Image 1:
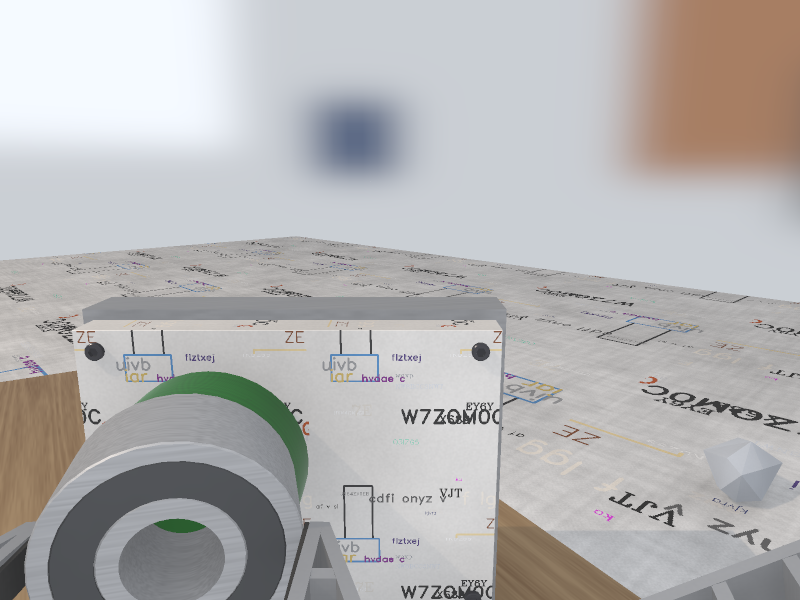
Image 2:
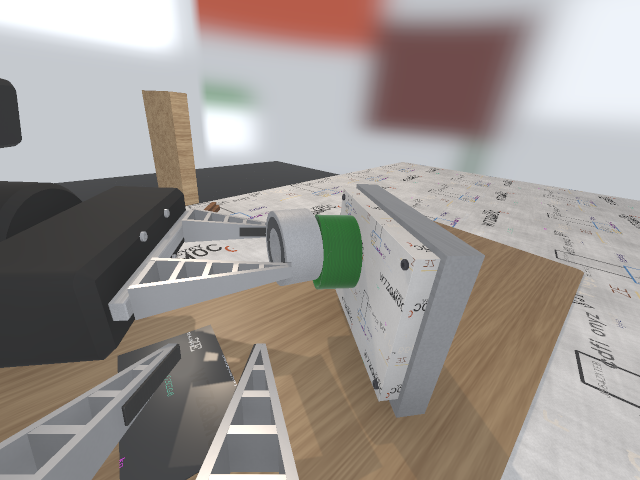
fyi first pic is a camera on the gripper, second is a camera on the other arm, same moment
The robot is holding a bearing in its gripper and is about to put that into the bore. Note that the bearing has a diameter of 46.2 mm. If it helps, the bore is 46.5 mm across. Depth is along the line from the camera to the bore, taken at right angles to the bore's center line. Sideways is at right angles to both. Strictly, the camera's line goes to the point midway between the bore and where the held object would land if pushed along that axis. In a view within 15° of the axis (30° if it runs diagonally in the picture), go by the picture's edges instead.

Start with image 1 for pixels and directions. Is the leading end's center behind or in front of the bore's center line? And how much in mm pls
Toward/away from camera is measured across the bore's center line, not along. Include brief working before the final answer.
Image 1: leading end at (185, 496), bore at (181, 511)
Image 2: leading end at (308, 244), bore at (315, 251)
Let g be the gap along the axis, d the offset away from image 1's camera, and s the offset to the right in image 1
s ≈ -1.1 mm
In image 1 it looks -3.0 mm out along the axis: 0.61 g + 0.79 d + 0.01 s = -3.0
In image 2 it looks 4.9 mm out along the axis: 0.98 g + 0.16 d - 0.08 s = 4.9
Solving: g = 6.3 mm, d = -8.7 mm
Final answer: 8.7 mm in front

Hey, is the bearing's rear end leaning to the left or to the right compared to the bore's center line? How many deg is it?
12° right
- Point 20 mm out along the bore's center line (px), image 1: (142, 571)
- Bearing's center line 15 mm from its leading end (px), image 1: (177, 539)
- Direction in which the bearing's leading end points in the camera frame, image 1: [-0.25, -0.22, 0.94]
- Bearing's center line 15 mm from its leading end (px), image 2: (285, 247)
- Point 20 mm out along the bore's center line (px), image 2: (285, 252)
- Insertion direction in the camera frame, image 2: [0.98, 0.00, 0.19]
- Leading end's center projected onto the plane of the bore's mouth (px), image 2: (317, 244)
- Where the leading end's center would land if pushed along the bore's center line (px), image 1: (196, 480)
